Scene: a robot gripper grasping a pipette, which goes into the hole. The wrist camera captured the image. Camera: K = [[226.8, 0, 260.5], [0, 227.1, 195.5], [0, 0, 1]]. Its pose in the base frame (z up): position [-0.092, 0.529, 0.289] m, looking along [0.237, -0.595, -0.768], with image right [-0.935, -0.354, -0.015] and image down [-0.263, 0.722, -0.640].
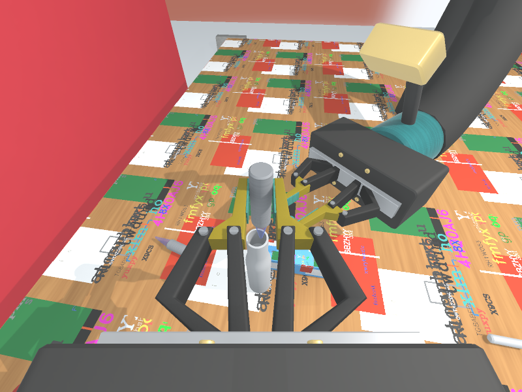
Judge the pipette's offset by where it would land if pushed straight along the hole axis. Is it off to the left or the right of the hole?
right

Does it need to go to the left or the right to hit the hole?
left

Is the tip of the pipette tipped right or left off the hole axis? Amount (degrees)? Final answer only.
Left, 1°

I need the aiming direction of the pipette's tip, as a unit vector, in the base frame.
[0.01, 0.01, -1.00]

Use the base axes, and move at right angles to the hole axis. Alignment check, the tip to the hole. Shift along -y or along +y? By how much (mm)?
-y, 3.9 mm

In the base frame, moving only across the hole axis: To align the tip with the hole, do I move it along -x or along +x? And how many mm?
+x, 5.3 mm

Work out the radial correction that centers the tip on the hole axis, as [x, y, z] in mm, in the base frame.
[5.3, -3.9, 0.0]

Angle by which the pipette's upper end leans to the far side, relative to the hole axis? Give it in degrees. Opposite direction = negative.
0

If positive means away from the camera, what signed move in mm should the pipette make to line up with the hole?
+5.7 mm

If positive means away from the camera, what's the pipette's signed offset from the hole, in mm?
-5.7 mm
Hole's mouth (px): [257, 238]
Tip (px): [261, 237]
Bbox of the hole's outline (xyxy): [247, 229, 266, 246]
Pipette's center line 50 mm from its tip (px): [261, 199]
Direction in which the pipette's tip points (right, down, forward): [0.00, 0.64, 0.77]
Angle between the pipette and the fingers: 90°
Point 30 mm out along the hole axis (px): [256, 218]
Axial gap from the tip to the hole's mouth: 10.5 mm
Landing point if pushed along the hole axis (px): [261, 243]
